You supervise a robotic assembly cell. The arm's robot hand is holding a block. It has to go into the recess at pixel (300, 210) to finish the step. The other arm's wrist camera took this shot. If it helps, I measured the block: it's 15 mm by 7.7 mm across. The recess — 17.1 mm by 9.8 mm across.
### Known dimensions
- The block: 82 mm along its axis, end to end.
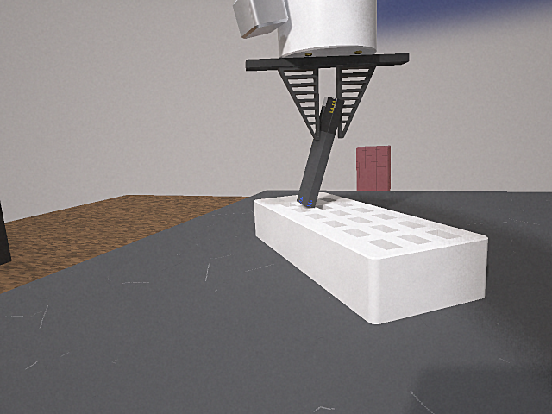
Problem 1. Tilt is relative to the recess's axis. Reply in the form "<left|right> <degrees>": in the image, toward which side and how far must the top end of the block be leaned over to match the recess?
left 17.2

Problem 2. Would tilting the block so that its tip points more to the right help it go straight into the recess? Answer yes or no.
yes

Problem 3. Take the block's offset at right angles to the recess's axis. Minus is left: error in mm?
3.5 mm

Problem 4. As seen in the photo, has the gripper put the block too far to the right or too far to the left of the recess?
It has put it too far to the right.
